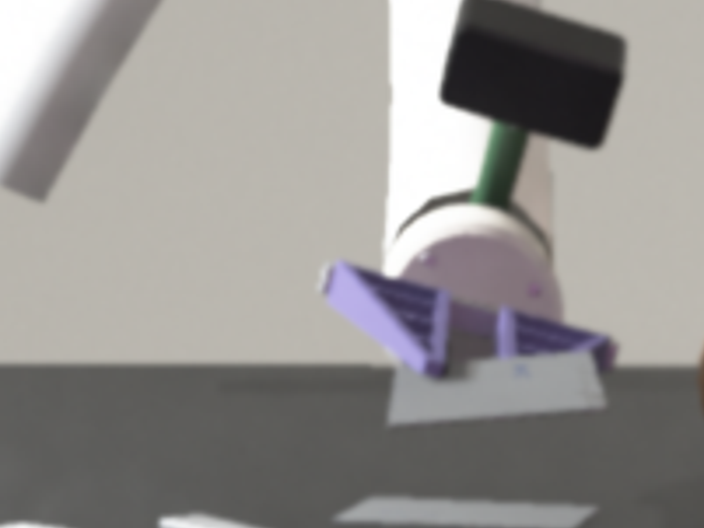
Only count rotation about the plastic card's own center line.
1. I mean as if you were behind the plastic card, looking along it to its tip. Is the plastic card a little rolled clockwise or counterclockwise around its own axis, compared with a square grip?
Clockwise
